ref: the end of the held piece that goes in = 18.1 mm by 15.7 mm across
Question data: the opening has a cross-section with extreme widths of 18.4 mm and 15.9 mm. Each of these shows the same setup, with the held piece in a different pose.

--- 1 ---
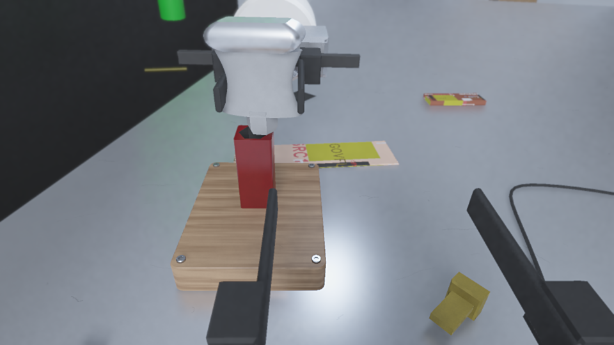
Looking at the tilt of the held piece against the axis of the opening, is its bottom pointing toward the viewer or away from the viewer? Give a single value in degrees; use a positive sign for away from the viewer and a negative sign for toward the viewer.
-1.8
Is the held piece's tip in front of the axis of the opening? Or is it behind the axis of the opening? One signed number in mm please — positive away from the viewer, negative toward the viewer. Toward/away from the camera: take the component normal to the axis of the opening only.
-4.1
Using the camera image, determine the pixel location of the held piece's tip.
(262, 129)
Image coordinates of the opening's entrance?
(254, 132)
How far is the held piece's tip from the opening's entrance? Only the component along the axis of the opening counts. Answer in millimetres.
3.5 mm

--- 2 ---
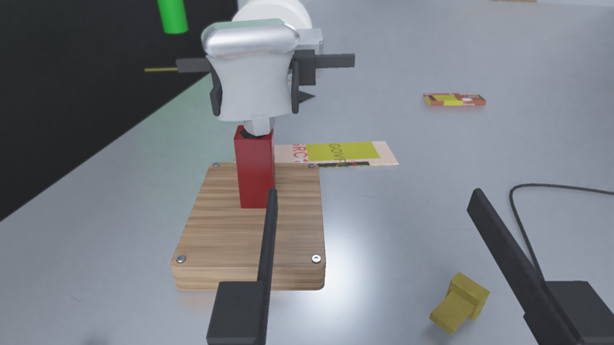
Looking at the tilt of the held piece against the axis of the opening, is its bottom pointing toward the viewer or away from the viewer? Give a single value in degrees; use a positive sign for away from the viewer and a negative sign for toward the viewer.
-0.5
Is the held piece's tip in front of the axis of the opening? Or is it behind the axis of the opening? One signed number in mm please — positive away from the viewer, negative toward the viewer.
-0.6
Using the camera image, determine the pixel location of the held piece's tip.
(260, 130)
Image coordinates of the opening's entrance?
(254, 132)
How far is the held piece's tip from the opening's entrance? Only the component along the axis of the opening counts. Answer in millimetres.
1.4 mm

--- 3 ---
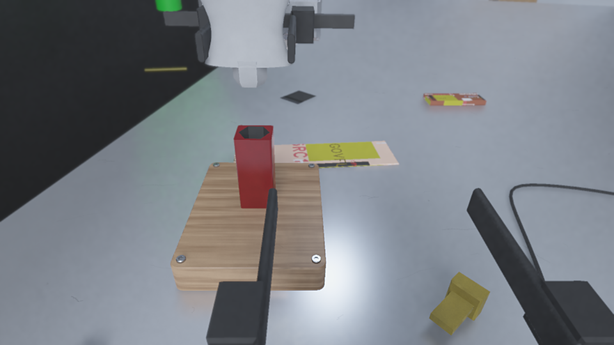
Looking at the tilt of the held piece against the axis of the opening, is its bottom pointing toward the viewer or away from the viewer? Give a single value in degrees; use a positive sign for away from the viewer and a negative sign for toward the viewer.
0.0
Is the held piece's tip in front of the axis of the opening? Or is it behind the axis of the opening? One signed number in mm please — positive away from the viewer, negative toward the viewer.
0.0
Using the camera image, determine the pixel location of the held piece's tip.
(250, 83)
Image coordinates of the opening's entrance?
(254, 132)
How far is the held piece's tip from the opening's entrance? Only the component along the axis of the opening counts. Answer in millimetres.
29.6 mm

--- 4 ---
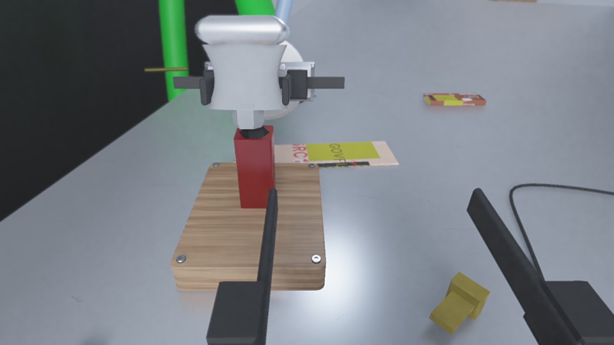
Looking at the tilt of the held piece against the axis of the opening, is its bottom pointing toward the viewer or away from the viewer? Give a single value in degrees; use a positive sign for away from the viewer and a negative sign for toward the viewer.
-15.2
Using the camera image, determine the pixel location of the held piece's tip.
(248, 126)
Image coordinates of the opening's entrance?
(254, 132)
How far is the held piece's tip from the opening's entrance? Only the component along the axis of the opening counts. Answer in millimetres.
3.6 mm
